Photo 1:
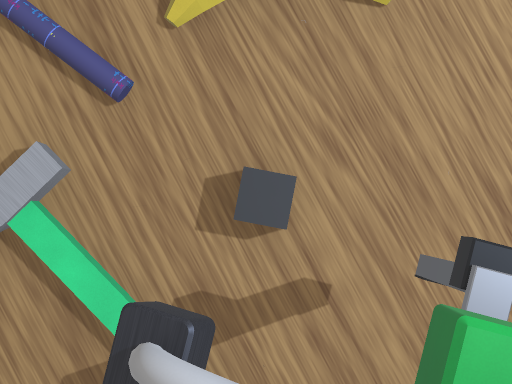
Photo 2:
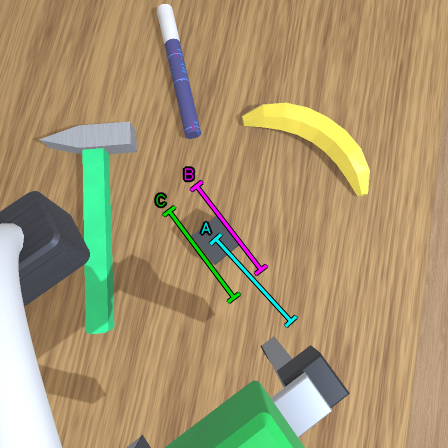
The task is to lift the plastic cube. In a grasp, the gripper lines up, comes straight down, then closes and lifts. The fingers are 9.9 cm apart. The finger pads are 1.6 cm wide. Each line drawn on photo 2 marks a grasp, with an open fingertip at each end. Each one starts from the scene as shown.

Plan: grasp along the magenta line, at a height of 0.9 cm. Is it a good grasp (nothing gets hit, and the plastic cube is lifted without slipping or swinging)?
Yes.

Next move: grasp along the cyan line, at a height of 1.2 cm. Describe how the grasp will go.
A finger hits the plastic cube on the way in.

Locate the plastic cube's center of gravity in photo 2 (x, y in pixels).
[216, 240]
